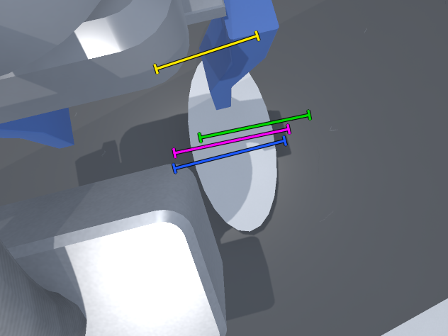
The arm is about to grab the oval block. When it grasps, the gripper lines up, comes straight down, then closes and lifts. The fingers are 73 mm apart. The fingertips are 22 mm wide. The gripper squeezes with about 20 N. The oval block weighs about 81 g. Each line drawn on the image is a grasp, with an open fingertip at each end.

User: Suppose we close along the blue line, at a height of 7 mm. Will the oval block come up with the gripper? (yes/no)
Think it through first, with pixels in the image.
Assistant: Open fingertips: (174, 168) and (284, 140)
Way in: clear.
The fingers overlap it by 13 mm from their tips.
Width at the pads: 50 mm
Once gripped, the pads press on it head-on.
Weight: about 81 g
Center of mass: (232, 140), 8 mm horizontally from the middle of where it's gripped
The pads can hold that.
Answer: yes
